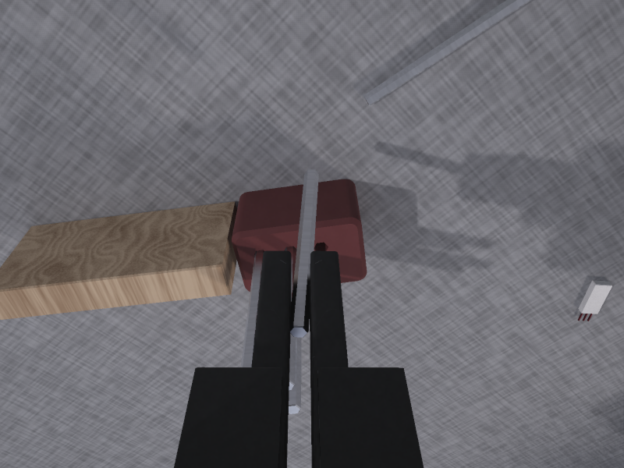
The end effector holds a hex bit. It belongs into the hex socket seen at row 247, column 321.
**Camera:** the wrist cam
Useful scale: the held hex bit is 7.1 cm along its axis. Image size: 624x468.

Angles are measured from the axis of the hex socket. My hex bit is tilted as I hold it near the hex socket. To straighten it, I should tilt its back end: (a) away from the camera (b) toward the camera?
b
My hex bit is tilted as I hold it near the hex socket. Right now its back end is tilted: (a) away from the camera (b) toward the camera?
a
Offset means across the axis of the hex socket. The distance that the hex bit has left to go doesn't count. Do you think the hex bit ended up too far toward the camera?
Yes
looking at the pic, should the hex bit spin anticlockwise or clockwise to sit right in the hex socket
anticlockwise
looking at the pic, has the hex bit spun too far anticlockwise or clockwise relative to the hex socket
clockwise
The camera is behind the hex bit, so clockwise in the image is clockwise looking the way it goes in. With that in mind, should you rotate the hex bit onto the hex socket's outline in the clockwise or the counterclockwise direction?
Rotate it in the counterclockwise direction.
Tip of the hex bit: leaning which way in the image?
Right
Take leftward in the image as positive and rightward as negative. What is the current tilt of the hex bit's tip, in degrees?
-4°
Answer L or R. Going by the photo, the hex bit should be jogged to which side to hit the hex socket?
R
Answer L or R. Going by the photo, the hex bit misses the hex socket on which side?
L
